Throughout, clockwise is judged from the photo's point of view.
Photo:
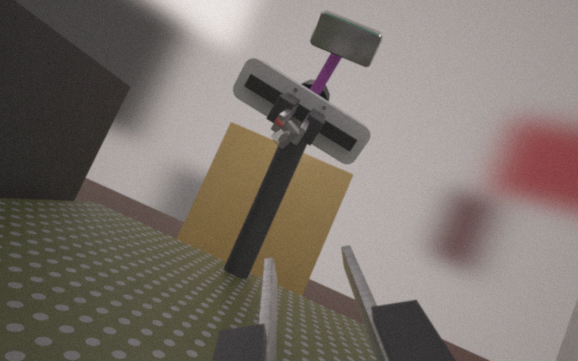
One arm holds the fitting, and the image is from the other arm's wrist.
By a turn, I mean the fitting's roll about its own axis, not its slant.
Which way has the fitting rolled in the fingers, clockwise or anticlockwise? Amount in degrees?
18 deg clockwise
